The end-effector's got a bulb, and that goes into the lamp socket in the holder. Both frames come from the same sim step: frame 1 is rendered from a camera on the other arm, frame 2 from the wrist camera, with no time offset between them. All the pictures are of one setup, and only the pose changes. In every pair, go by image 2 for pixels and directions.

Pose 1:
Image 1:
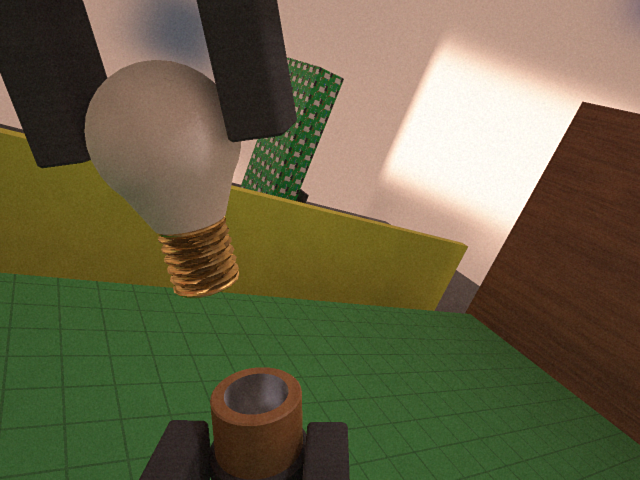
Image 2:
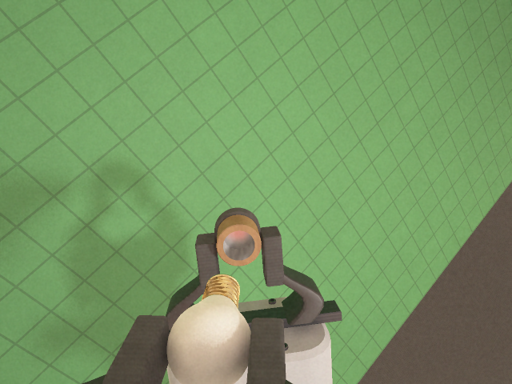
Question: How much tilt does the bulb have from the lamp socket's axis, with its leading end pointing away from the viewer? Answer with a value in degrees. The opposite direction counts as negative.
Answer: -5
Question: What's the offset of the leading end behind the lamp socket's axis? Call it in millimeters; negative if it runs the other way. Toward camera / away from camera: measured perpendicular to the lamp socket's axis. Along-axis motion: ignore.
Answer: +5
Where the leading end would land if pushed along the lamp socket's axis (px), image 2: (223, 255)

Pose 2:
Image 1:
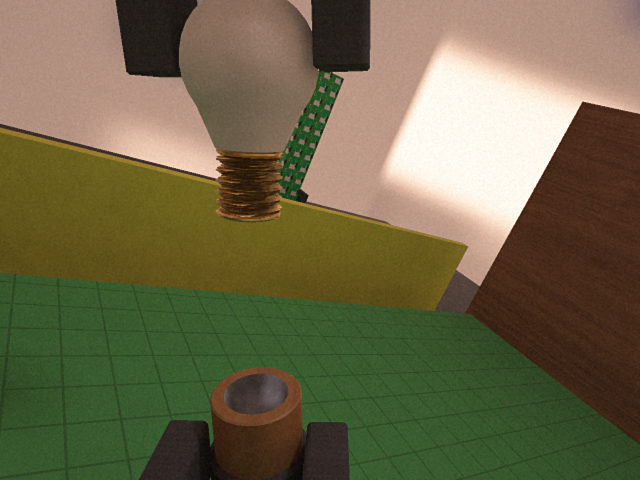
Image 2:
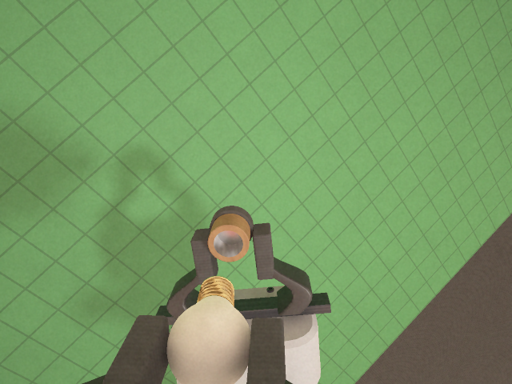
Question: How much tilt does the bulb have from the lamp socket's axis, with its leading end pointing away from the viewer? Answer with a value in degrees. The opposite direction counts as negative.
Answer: +2
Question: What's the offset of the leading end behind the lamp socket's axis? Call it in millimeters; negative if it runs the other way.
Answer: -2
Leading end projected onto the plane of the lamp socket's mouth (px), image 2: (228, 240)
